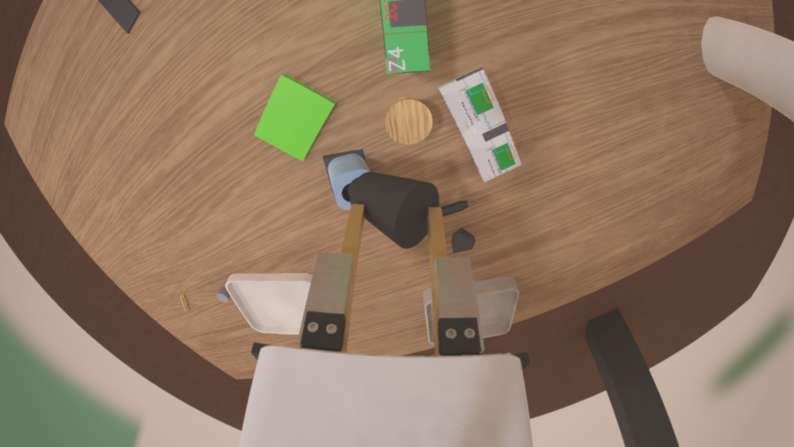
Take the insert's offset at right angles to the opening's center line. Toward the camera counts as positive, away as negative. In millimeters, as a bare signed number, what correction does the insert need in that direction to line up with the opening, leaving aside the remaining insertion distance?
-13
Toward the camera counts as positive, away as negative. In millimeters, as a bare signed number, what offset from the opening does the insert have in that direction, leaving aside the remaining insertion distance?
13
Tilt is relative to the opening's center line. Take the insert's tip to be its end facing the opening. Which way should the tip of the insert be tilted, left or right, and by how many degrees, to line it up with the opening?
Right, 29 degrees
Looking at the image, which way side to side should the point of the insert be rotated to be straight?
Right
